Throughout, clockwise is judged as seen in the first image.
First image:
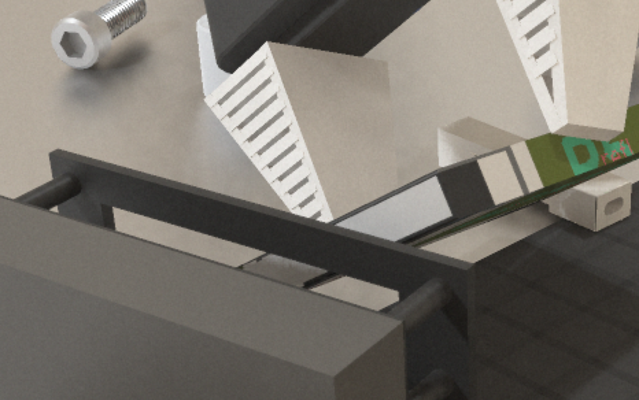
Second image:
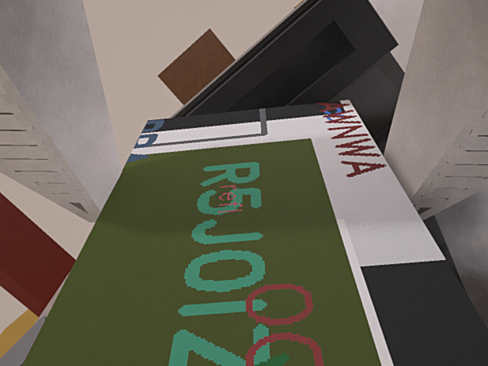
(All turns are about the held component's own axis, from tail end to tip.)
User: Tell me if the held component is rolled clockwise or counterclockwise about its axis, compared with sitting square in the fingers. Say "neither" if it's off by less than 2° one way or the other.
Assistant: clockwise
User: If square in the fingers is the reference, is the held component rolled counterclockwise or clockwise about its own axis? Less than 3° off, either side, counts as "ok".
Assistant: clockwise
